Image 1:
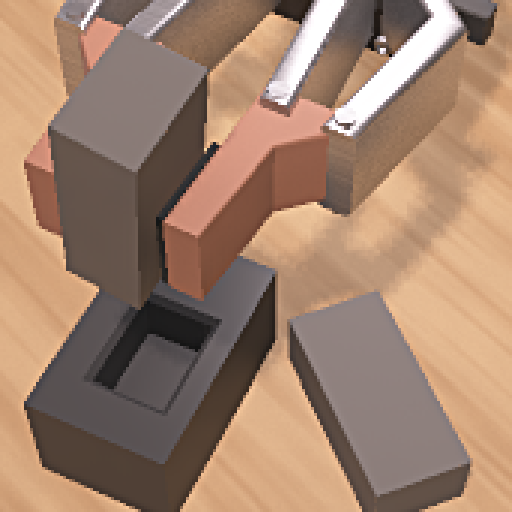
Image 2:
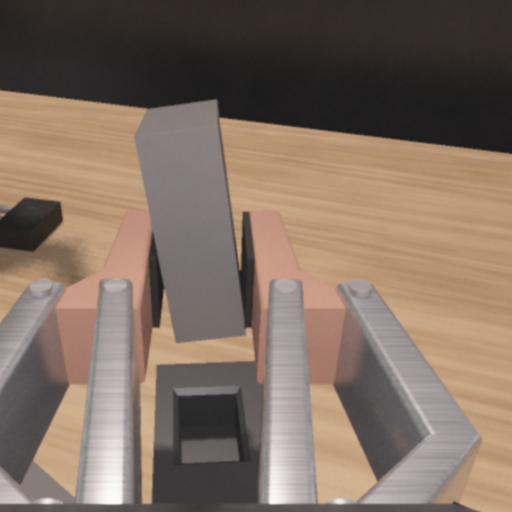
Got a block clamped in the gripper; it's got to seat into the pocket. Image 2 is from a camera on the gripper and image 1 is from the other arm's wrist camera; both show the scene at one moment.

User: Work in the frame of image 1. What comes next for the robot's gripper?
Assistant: Swing the block's rear end 3° left and 9° farther from the camera, pivoting on its tip. Twist it 3° counterclockwise, as seen from its rear end. Move the block 1.1 mm right and 0.6 mm farther from the camera. Then guide it straight in.
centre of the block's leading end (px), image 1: (134, 245)
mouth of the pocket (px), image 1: (152, 349)
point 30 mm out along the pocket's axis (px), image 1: (143, 276)
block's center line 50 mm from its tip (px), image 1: (129, 111)
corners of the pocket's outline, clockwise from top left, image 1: (144, 295), (212, 323), (161, 407), (91, 377)
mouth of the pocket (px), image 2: (209, 422)
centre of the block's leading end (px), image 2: (211, 312)
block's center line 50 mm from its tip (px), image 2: (181, 134)
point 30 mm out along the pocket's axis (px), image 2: (209, 348)
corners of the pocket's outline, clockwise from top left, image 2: (178, 392), (236, 389), (244, 456), (178, 459)
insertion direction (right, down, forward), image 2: [0.00, 0.85, 0.52]
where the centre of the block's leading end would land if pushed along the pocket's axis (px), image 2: (210, 419)
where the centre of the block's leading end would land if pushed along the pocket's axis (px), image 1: (148, 352)
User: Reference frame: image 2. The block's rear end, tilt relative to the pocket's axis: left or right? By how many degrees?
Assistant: left, 8°
